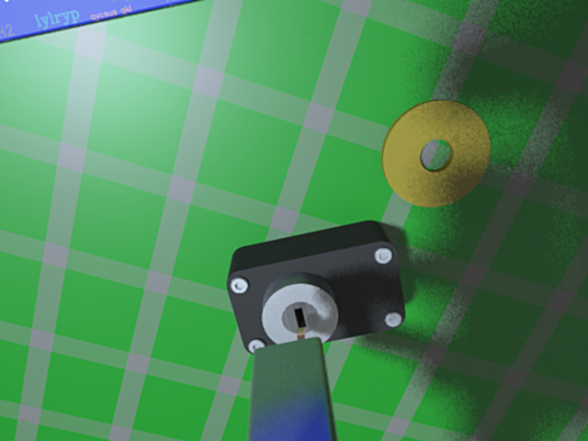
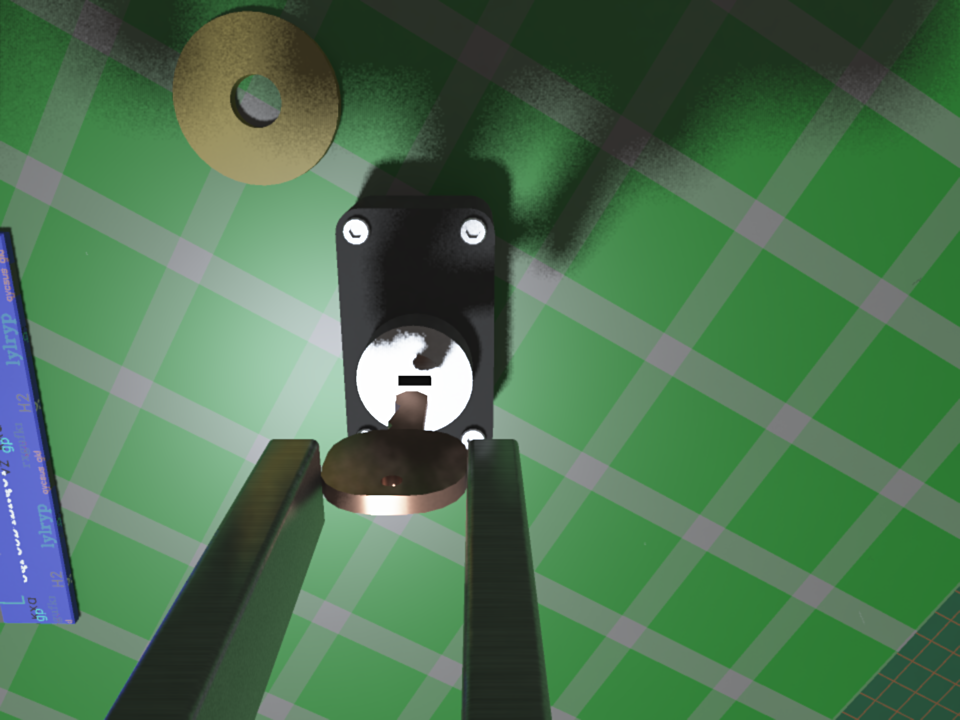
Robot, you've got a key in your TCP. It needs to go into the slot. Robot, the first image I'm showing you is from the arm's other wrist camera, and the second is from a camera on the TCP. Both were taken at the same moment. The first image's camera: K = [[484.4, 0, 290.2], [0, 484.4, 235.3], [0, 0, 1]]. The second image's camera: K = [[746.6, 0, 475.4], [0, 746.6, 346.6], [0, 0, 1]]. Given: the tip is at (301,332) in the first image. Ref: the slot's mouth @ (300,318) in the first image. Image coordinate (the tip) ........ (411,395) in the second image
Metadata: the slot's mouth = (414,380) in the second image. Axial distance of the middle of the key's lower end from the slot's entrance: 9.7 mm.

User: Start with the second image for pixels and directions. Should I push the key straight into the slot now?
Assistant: Yes. It's lined up and straight, so slide it straight in.
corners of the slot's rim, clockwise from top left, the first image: (293,309), (301,307), (306,326), (298,328)
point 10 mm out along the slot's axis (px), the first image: (301,332)
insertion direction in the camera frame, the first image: [-0.03, -0.36, 0.93]
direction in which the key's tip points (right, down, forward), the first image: [-0.03, -0.36, 0.93]
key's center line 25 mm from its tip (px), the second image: (402,441)
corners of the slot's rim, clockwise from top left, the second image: (397,374), (431,374), (431,386), (397,386)
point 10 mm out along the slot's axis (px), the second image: (411,395)
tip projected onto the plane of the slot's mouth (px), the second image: (415,380)
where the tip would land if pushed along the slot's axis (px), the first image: (300,318)
